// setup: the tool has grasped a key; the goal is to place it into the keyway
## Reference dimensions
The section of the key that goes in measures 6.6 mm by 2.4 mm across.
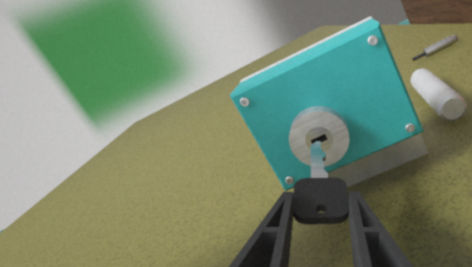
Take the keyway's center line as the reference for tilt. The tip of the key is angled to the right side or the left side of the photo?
It is angled to the left side.
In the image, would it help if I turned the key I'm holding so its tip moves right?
Yes
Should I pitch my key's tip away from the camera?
Yes.
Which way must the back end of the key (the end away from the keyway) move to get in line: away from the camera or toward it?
Toward it
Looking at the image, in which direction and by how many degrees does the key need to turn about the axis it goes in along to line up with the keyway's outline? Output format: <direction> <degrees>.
counterclockwise 26
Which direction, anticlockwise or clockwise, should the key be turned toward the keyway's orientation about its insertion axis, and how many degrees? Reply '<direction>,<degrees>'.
anticlockwise,26
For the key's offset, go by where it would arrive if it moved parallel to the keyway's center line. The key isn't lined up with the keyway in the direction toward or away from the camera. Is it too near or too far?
Too near
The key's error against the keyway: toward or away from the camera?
Toward
